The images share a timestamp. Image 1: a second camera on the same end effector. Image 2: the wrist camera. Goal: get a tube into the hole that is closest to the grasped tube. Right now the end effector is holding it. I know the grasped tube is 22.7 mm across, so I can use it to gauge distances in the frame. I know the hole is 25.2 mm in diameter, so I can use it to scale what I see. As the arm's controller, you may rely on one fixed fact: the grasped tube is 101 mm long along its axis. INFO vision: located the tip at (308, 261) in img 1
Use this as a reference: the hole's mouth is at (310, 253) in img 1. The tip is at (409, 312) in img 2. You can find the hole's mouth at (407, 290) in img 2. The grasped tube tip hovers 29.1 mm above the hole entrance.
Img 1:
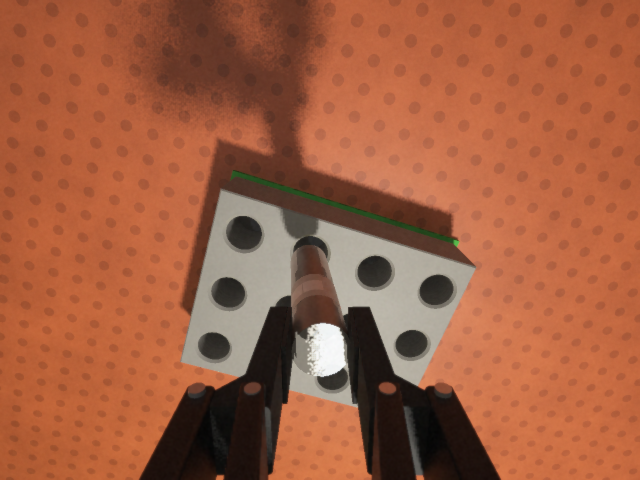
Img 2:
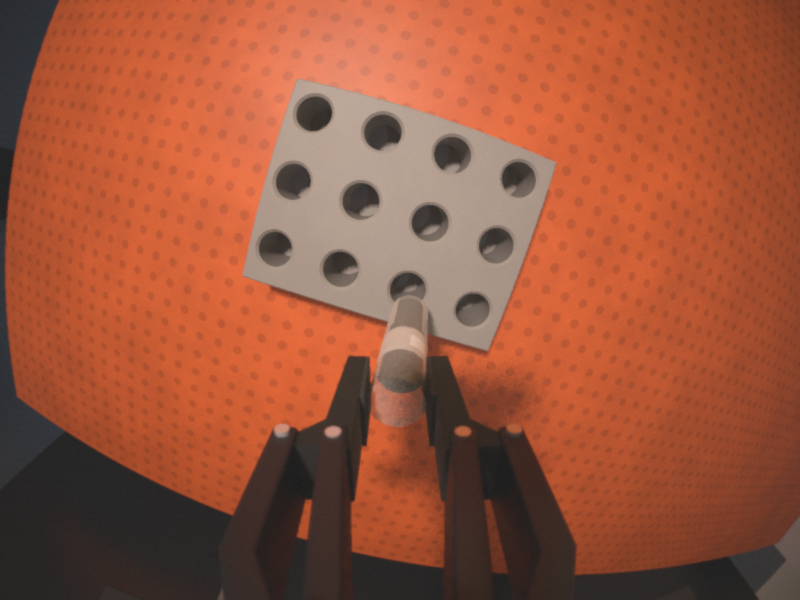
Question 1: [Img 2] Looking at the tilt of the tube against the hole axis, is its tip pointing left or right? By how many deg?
Right, 5 deg

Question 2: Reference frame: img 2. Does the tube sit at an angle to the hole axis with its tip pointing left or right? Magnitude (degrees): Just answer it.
Right, 5 deg

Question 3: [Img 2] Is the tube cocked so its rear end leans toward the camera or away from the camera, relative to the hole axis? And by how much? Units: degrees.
Away, 2 deg

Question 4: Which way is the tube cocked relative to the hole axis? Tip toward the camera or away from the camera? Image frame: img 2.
Toward

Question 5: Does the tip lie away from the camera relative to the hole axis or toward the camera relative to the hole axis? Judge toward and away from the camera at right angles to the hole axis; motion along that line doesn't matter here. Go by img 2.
Away

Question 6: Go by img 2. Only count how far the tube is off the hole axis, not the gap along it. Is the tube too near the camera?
No
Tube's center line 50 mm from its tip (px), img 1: (313, 294)
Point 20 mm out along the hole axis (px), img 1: (309, 264)
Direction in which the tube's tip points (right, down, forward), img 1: [-0.08, -0.28, 0.96]
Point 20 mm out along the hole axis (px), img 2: (408, 298)
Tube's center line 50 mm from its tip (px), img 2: (404, 346)
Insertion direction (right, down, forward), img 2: [0.00, -0.25, 0.97]
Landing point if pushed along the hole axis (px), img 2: (408, 299)
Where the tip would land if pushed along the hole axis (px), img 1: (309, 245)
